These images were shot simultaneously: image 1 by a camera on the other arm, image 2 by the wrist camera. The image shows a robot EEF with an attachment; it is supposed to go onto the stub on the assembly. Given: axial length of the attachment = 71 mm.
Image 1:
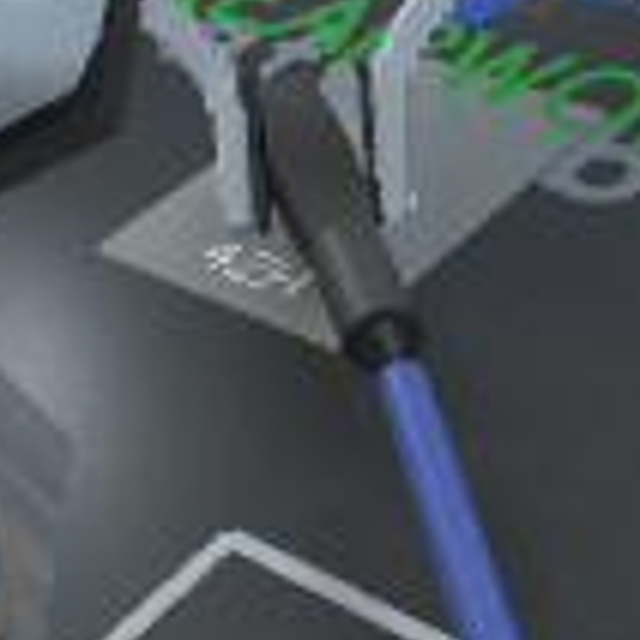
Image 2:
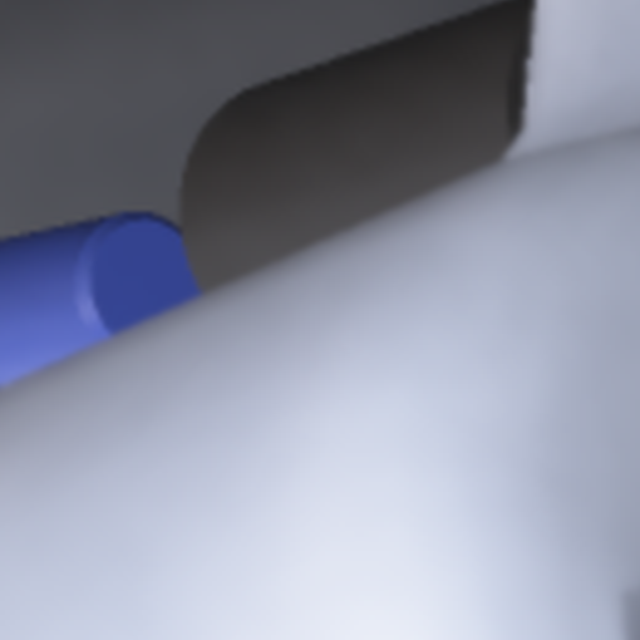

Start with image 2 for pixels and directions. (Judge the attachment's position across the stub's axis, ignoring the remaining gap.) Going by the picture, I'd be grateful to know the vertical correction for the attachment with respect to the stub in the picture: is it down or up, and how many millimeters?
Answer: Down, 1.3 mm
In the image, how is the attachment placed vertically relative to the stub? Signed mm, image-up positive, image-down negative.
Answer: +1.3 mm
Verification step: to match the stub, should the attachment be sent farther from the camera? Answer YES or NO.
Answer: NO
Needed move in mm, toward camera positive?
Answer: 0.9 mm
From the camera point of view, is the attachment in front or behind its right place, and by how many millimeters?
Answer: Behind, 0.9 mm
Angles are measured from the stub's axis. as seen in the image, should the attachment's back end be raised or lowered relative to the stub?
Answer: it should be lowered.
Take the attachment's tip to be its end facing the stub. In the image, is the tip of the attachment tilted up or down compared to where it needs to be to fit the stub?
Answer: down
